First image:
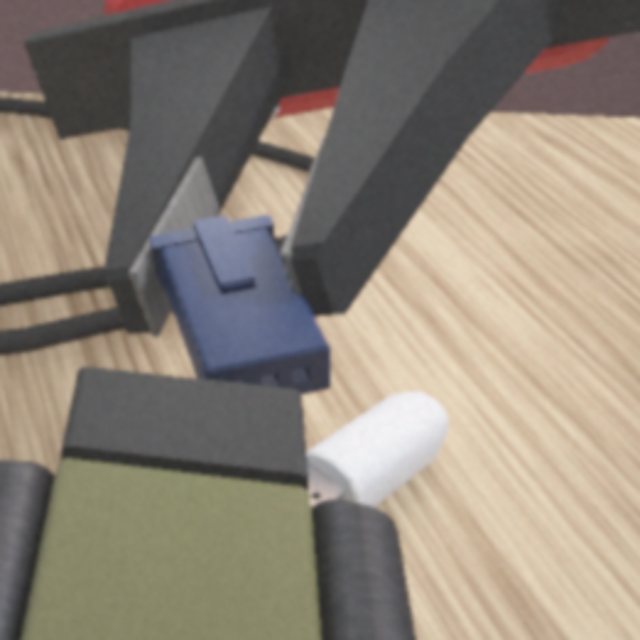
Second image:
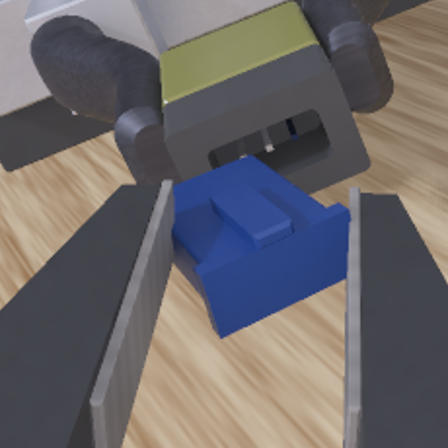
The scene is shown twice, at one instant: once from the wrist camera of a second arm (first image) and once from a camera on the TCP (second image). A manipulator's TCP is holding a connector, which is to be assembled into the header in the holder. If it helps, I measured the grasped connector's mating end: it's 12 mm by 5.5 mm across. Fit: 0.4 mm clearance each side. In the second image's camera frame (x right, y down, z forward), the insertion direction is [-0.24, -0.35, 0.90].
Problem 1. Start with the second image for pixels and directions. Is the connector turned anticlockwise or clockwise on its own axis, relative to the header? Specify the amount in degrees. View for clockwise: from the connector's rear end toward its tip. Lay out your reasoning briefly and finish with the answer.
Across its tip, its midline runs from (148, 222) to (259, 176)
Matched to the header, that would run from (151, 229) to (256, 169)
So it's rolled about 8° clockwise
Final answer: 8° clockwise

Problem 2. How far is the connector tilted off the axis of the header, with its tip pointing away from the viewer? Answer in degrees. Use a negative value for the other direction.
5

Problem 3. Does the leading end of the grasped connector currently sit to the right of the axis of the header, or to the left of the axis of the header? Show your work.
Tip at (205, 198), header at (271, 153)
Gap along the axis ≈ 6.8 mm
Pushed straight in, it lands at (201, 170)
Its miss has a component of 71.7 px to the left
Scale that way ≈ 9.44 px/mm
Offset = 71.7 / 9.44 = 7.6 mm
Final answer: Left

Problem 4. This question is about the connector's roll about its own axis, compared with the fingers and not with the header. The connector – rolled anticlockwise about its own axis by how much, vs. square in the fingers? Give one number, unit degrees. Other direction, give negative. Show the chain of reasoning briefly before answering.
Across its tip, its midline runs from (148, 222) to (259, 176)
Square in the fingers, that would run from (146, 205) to (261, 193)
So it's rolled about 18° anticlockwise
Final answer: 18

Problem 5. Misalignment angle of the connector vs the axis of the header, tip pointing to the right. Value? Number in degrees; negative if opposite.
-16

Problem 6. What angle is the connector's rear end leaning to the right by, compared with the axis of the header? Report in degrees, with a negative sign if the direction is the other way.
16

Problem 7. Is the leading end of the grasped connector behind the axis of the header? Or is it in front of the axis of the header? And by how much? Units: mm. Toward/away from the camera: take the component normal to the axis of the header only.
0.1 mm behind

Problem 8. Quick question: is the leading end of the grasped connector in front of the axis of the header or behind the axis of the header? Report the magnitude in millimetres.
0.1 mm behind

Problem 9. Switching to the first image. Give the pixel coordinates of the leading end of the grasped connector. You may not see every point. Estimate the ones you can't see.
(270, 381)

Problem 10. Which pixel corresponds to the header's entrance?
(184, 436)

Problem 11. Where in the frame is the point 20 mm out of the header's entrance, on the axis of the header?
(193, 297)

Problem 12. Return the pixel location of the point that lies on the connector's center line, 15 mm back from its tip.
(225, 280)

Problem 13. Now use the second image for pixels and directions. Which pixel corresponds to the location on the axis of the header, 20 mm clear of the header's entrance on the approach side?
(298, 243)

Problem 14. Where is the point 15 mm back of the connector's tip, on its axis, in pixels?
(260, 248)

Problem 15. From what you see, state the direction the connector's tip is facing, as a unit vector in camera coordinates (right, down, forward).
[-0.49, -0.20, 0.85]

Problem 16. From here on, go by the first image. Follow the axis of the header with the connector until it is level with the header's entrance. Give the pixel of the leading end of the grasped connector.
(271, 434)
